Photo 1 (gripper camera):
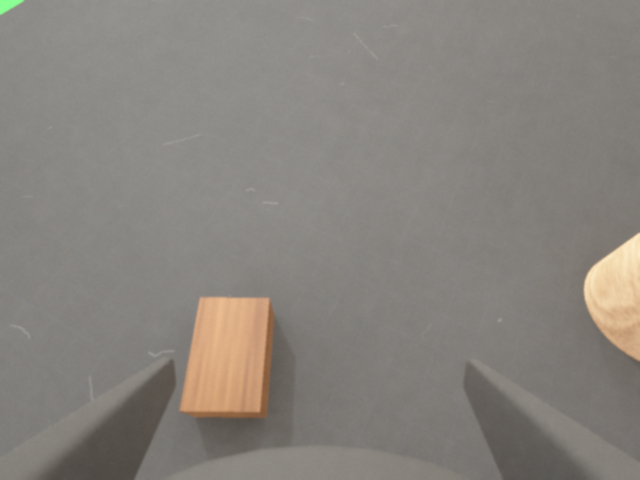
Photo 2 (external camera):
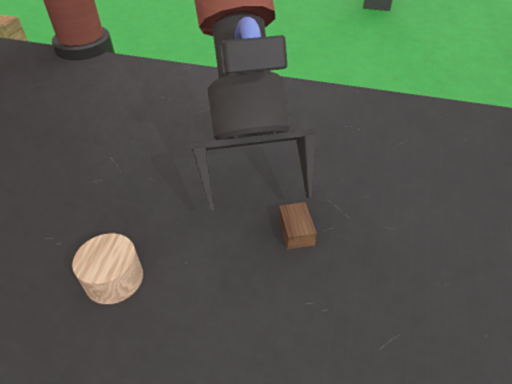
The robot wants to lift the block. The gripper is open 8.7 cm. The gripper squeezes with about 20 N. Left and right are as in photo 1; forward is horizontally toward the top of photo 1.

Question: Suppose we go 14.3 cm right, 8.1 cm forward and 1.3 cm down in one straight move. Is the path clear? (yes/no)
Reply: no
